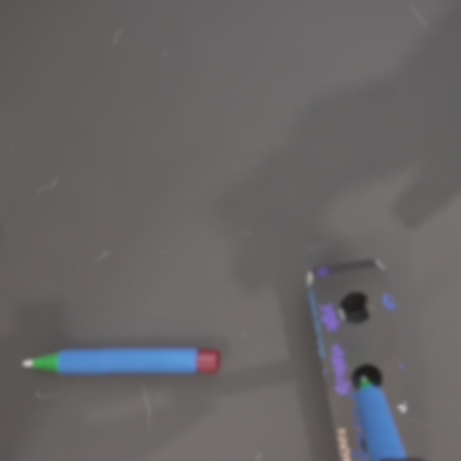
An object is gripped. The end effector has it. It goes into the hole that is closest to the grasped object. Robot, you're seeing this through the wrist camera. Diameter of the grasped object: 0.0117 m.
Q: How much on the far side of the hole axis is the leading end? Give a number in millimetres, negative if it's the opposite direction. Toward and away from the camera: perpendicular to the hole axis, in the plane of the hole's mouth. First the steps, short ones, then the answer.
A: Leading end at (363, 378), hole at (366, 378)
Gap along the axis ≈ 4.2 mm
Pushed straight in, it lands at (362, 375)
Its miss has a component of 5.0 px toward the camera
Scale that way ≈ 2.06 px/mm
Offset = 5.0 / 2.06 = 2.4 mm
=> -2.4
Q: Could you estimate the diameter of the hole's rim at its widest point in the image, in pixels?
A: 32 px
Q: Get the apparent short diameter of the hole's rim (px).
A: 29 px
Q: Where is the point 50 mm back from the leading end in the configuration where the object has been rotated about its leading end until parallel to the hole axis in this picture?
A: (378, 429)
